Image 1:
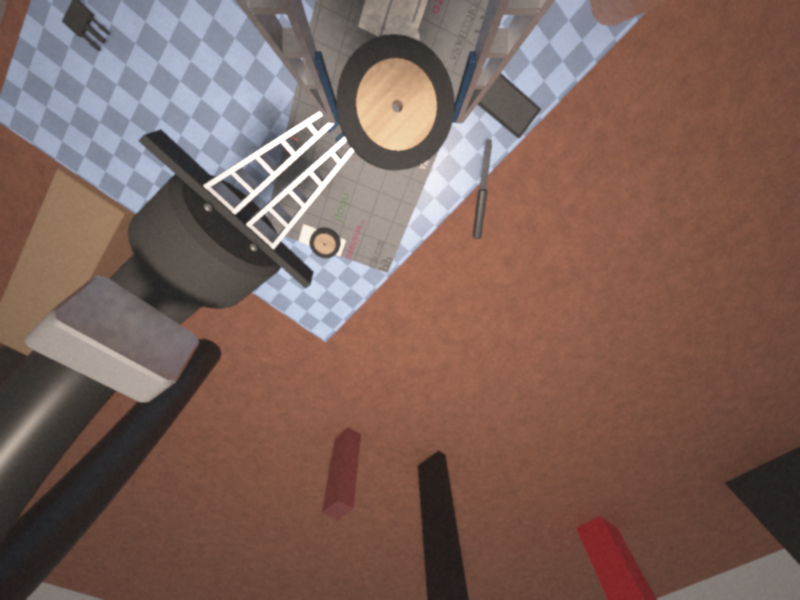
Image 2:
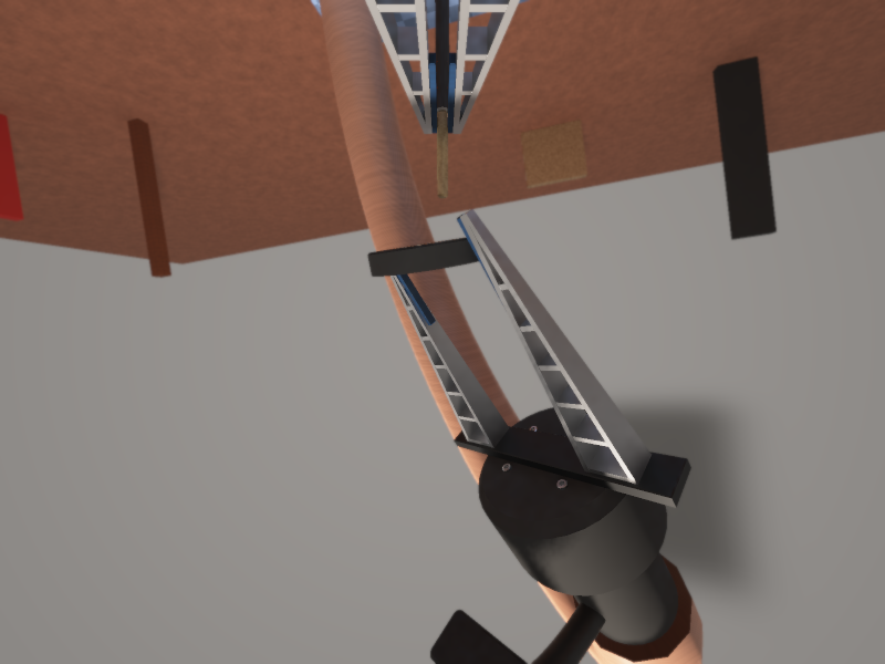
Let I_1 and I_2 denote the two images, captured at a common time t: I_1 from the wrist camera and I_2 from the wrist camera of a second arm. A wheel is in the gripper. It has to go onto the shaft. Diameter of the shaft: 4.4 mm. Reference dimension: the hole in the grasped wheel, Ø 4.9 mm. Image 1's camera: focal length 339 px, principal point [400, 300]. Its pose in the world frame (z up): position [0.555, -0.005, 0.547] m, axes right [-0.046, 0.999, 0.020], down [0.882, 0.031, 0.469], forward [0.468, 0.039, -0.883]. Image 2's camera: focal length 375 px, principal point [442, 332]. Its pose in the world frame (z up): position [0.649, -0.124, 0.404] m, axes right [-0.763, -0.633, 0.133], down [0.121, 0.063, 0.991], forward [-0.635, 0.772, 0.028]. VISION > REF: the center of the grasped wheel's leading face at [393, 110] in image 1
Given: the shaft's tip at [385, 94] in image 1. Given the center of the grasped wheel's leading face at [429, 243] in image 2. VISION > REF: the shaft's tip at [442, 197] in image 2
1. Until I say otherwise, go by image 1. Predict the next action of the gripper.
Tilt the wheel's tail end 3.9° to the left and 13.8° toward the bottom of the picture, pivoting on its leading end. Shift the wheel 2.3 mm to the left and 5.2 mm toward the top of the picture. Then slide it straight on.
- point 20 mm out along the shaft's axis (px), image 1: [388, 96]
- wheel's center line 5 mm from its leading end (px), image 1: [395, 108]
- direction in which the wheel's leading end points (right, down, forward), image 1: [-0.17, -0.33, 0.93]
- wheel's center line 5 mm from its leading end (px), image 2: [431, 255]
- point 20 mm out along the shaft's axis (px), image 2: [442, 246]
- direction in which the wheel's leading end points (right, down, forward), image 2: [-0.15, -0.96, -0.24]
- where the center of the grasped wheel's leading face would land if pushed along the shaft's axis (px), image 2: [428, 196]
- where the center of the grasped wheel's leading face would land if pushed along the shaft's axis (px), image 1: [390, 106]
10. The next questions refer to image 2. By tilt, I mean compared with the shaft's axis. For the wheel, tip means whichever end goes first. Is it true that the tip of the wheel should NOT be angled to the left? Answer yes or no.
yes
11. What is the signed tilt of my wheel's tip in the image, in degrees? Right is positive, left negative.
-8.8°
